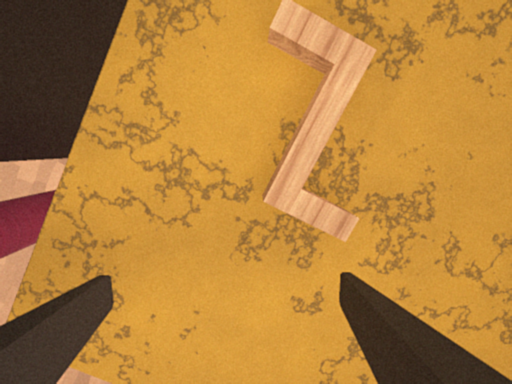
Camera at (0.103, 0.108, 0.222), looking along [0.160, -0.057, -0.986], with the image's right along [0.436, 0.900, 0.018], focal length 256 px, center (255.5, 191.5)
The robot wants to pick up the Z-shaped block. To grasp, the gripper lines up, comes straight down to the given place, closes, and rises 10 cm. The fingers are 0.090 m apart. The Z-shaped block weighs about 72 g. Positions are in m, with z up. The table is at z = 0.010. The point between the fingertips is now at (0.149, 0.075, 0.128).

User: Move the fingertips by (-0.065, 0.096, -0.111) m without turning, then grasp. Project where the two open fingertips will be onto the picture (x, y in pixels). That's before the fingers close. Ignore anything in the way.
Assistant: (255, 86) and (372, 87)

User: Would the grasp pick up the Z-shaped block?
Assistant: Yes

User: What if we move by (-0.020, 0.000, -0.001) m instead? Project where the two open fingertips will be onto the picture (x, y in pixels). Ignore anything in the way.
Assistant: (86, 245) and (319, 243)

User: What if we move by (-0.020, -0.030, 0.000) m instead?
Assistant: (16, 279) and (248, 276)

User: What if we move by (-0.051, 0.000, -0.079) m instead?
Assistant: (136, 162) and (270, 161)

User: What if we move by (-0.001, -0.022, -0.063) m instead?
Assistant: (134, 248) and (274, 247)

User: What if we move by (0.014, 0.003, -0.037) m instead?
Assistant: (167, 271) and (331, 269)

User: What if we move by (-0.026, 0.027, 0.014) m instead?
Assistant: (120, 212) and (402, 210)
